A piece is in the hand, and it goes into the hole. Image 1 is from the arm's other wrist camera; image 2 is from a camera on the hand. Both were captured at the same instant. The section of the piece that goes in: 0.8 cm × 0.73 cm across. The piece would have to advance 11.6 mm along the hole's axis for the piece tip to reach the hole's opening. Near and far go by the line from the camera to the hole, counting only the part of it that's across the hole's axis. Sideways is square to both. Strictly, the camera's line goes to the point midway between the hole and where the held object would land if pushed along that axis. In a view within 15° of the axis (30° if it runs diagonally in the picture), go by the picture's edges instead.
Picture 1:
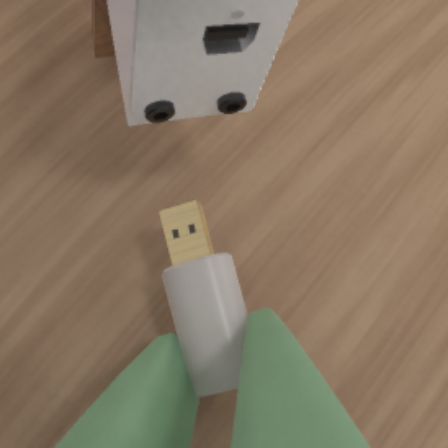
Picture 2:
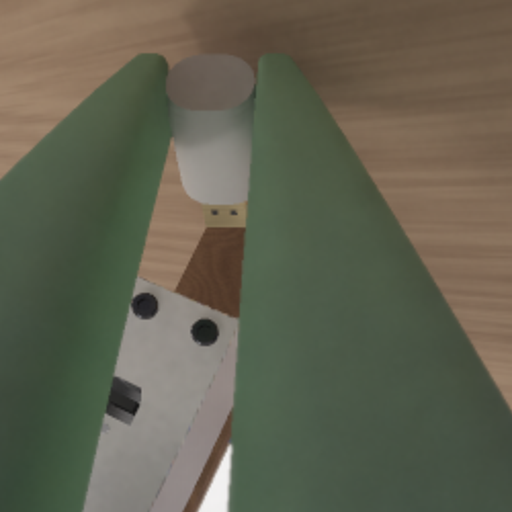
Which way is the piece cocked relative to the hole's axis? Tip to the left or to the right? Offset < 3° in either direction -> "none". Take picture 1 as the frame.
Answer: none
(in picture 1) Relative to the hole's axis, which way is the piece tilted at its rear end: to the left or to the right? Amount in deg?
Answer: Right, 1°
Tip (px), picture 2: (227, 212)
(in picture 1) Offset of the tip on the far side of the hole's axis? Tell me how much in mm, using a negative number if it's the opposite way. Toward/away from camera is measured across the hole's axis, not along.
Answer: 38.7
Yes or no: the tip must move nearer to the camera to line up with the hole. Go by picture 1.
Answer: Yes
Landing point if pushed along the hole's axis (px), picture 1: (171, 158)
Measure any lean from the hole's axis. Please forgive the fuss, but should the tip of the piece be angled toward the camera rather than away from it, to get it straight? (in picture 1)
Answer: No
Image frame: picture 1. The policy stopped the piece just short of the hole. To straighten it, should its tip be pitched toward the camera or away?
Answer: Its tip should be pitched away from the camera.
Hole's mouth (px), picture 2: (119, 399)
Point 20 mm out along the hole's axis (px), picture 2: (95, 378)
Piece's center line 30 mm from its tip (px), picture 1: (218, 347)
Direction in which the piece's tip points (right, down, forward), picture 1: [-0.26, -0.97, -0.01]
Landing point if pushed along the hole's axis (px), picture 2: (231, 234)
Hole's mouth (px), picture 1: (229, 39)
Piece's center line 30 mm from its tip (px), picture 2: (214, 115)
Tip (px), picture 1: (181, 207)
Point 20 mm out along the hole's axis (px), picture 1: (258, 148)
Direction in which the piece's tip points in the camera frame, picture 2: [0.01, 0.68, 0.73]
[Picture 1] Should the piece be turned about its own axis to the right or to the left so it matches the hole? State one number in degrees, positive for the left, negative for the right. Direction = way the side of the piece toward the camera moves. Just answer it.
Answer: -23
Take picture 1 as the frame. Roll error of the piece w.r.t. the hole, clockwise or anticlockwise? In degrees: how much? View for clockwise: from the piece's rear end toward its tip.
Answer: Anticlockwise, 23°
